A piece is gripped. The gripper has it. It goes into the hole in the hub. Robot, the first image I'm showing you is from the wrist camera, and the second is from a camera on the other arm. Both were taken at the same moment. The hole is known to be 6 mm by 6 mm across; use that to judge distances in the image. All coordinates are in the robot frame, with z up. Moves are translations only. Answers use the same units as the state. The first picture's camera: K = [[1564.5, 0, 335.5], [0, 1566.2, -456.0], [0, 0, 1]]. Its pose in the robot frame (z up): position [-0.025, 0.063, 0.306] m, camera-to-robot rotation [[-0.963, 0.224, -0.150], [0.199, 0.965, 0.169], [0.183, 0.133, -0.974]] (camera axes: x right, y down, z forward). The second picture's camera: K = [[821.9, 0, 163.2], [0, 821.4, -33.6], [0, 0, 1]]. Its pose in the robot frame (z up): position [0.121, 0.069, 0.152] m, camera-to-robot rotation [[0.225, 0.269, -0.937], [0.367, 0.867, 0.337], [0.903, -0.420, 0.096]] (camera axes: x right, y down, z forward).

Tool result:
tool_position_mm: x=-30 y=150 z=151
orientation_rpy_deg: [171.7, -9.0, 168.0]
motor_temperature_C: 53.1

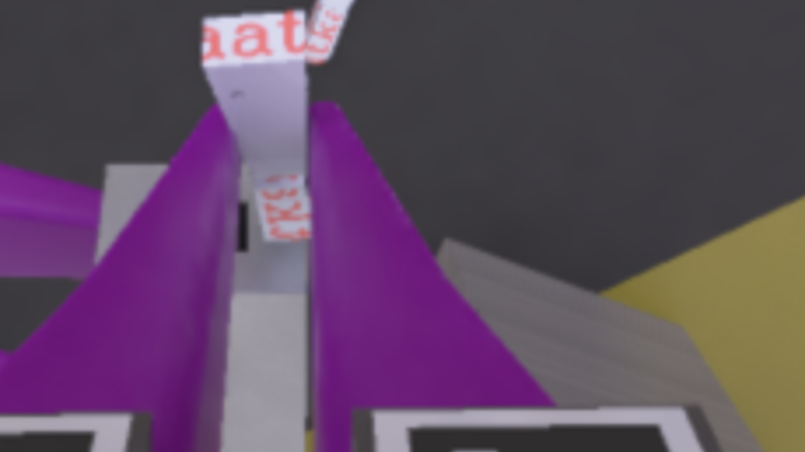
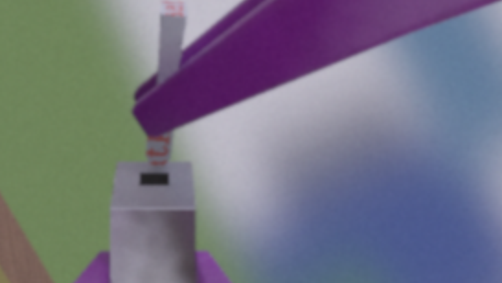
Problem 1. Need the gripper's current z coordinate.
151 mm
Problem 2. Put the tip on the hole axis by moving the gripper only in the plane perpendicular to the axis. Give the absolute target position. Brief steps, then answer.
Now at x=-30 y=150 z=151
Move by x=7 y=-2 z=-2
x: -30 + 7 = -23
y: 150 - 2 = 148
z: 151 - 2 = 149
=> x=-23 y=148 z=149
